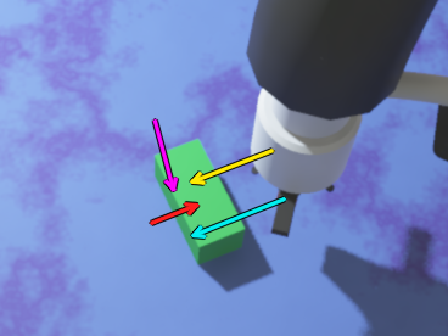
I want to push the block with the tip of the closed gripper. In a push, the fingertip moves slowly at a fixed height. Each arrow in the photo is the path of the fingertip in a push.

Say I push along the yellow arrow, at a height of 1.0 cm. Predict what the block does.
It slides, and turns counterclockwise by about 30° (seen from above).
